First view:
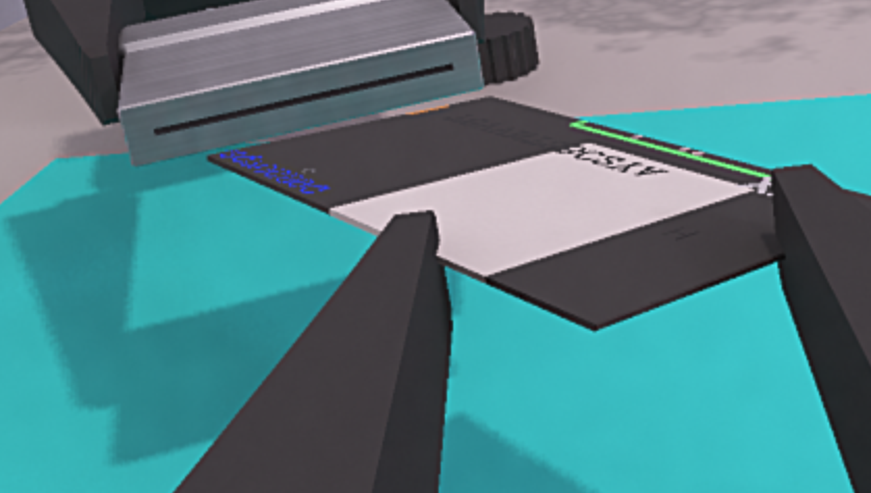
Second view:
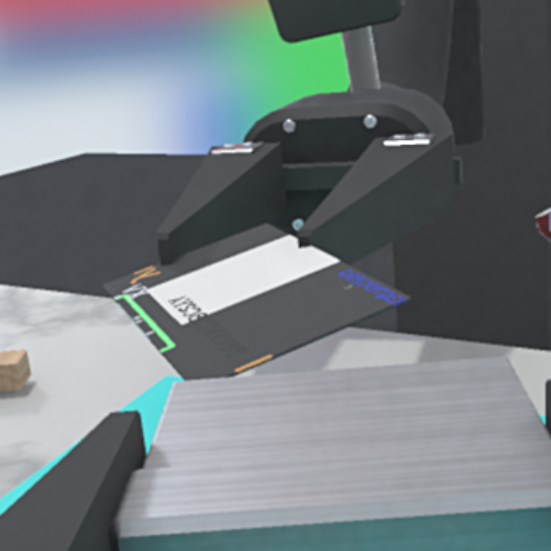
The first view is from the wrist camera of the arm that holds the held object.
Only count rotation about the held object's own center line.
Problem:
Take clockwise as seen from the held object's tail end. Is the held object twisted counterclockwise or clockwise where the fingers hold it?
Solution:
clockwise
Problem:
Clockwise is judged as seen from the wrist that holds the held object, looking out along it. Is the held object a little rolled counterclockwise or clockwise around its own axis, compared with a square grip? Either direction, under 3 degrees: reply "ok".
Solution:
clockwise
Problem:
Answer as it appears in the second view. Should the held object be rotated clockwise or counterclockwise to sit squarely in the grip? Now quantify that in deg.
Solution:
clockwise, 8.1 degrees
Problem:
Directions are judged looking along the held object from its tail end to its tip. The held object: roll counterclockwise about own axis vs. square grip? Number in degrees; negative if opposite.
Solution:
-8.1
